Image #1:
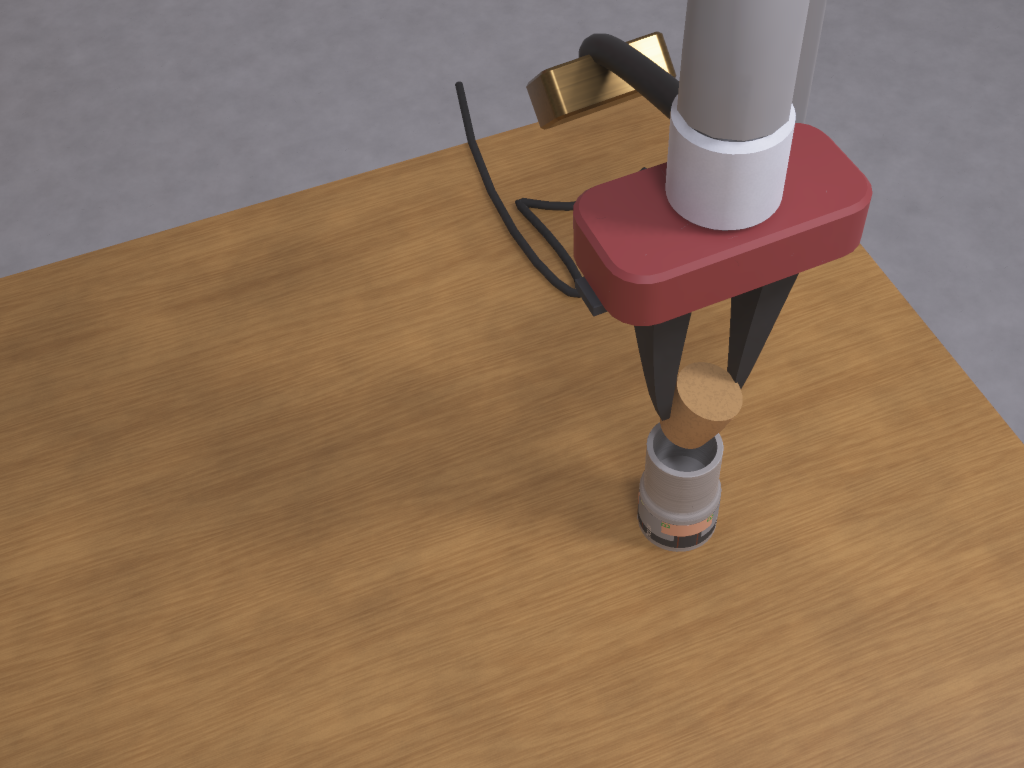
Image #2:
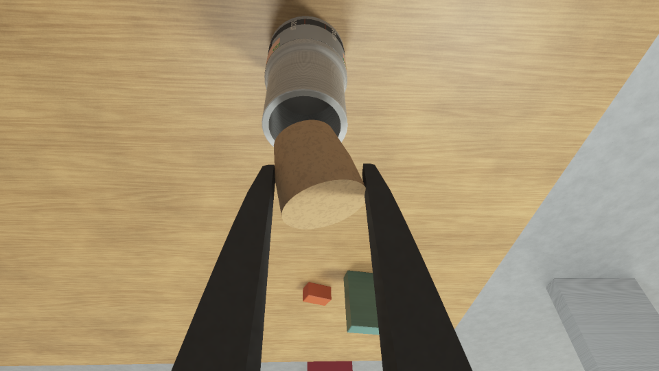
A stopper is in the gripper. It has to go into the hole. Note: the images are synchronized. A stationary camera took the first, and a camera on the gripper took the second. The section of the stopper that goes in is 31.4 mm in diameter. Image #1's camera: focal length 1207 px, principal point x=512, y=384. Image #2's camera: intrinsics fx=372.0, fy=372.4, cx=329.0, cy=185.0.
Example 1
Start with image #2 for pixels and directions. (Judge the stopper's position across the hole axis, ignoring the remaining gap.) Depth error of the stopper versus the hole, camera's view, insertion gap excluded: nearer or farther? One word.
nearer
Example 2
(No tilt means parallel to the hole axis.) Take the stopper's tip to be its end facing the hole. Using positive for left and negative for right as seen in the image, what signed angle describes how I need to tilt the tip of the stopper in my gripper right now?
-15°
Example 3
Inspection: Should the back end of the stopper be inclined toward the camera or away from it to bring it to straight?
The back end should be inclined 10° toward the camera.
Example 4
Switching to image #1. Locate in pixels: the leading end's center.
x=684, y=426
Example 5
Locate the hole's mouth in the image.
x=685, y=445
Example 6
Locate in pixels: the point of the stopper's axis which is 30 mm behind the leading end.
x=708, y=393
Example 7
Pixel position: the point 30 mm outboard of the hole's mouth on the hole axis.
x=689, y=409
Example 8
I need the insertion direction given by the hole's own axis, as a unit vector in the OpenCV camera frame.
[0.05, 0.62, 0.78]
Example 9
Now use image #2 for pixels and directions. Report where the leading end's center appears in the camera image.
x=304, y=142
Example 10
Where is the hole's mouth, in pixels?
x=304, y=127
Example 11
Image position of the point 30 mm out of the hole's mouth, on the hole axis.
x=303, y=174
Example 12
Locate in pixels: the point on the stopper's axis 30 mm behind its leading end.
x=323, y=201
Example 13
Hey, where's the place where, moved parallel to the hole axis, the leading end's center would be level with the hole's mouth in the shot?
x=304, y=122
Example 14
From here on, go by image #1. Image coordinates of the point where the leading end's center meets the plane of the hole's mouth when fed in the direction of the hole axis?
x=682, y=441
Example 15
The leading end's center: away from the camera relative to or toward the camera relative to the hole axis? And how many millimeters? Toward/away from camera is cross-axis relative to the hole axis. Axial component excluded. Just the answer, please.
away, 2.0 mm
